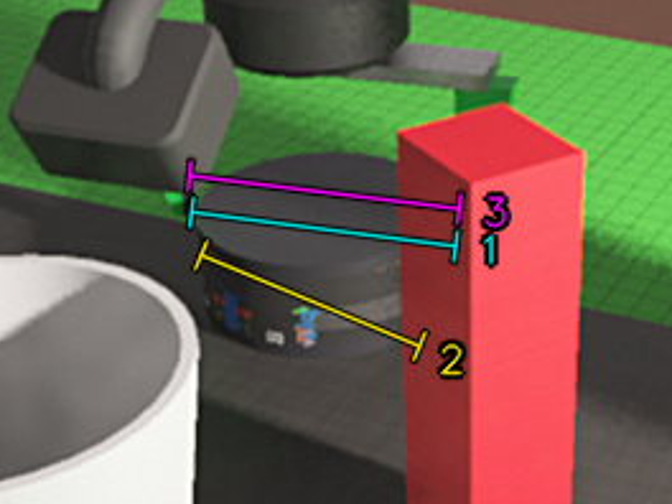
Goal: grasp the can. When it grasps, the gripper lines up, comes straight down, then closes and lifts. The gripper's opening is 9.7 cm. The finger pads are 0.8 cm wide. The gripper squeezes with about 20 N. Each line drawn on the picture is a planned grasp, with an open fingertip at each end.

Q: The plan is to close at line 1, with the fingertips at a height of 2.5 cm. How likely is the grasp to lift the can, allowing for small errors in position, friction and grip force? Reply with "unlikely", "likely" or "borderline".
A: likely
